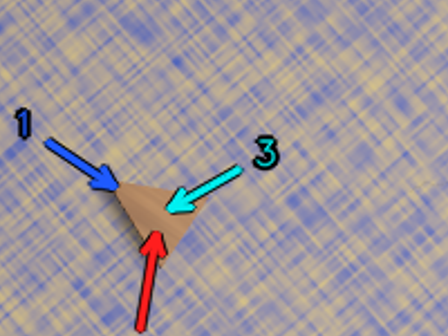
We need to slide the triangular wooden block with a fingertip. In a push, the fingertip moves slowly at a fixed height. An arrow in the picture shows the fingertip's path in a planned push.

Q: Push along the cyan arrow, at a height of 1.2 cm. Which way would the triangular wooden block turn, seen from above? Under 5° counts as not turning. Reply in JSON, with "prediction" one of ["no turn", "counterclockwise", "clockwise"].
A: {"prediction": "clockwise"}
